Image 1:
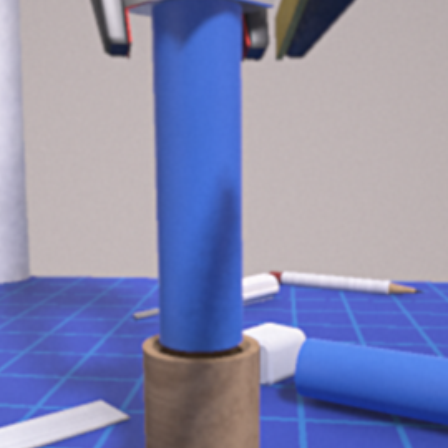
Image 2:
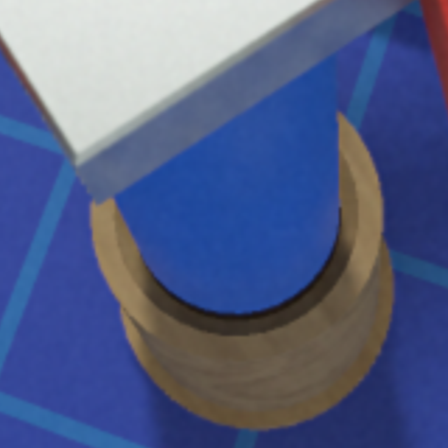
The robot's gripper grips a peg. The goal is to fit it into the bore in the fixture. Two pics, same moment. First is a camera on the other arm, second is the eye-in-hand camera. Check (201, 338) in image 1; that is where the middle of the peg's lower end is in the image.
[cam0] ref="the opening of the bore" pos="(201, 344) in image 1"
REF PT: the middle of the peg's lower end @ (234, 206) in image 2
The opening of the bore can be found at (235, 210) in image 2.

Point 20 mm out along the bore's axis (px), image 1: (200, 275)
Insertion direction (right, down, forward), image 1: [0.01, 0.99, 0.15]
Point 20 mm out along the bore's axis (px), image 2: (224, 168)
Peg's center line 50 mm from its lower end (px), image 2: (204, 82)
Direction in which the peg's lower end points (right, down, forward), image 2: [0.10, 0.40, 0.91]
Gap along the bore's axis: 1.6 mm
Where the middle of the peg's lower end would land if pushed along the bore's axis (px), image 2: (235, 209)
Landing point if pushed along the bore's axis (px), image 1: (201, 344)
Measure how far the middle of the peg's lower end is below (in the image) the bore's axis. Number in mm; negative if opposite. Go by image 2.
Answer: -0.1
